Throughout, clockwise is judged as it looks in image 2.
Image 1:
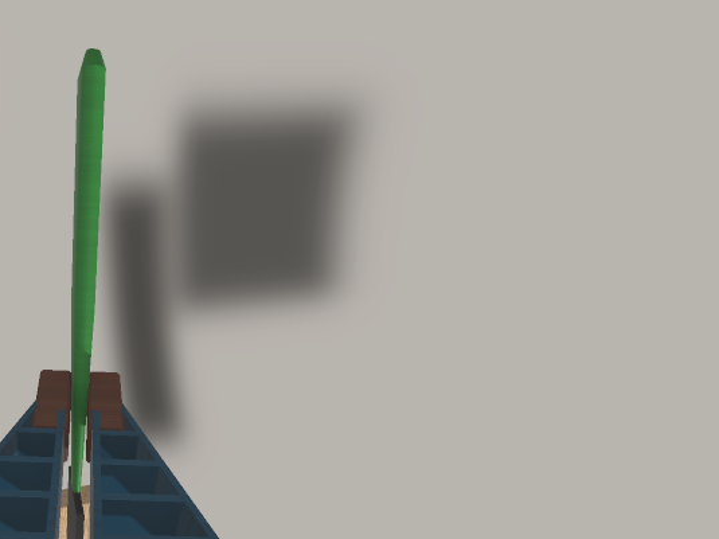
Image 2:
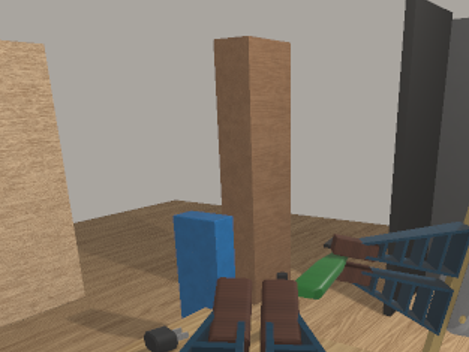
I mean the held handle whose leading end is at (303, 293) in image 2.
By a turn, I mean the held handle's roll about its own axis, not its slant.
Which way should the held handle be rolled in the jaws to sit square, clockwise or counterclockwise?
Clockwise

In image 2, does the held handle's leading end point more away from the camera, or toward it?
Toward
